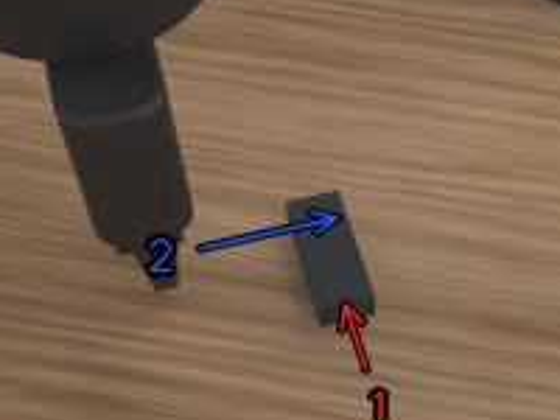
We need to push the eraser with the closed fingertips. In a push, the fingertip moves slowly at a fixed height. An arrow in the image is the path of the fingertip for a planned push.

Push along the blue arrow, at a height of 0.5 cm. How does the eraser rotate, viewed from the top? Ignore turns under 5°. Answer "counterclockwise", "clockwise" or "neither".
clockwise
